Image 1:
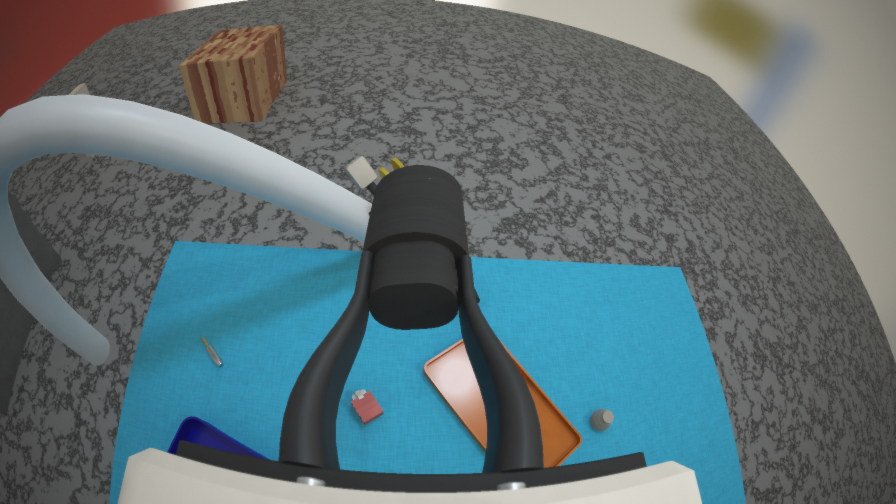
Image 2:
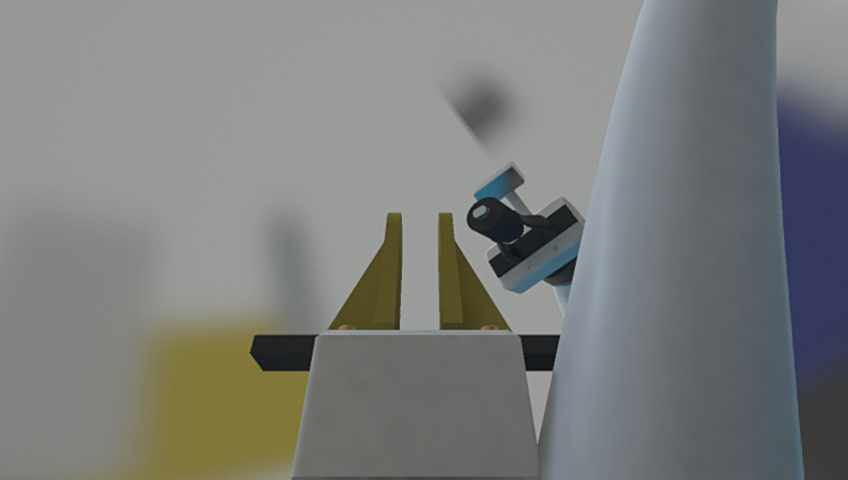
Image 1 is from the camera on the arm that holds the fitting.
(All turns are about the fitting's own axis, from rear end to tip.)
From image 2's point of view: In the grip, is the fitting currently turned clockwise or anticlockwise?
clockwise
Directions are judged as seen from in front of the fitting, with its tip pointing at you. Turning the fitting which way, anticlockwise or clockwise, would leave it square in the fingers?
anticlockwise
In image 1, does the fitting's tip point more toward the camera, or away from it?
away
